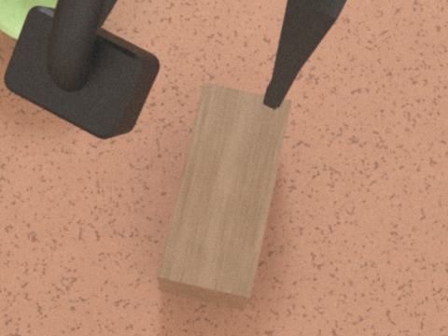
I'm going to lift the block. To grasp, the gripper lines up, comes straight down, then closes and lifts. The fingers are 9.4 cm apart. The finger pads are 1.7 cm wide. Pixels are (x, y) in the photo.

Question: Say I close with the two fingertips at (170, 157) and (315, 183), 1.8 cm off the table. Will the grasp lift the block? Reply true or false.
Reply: true
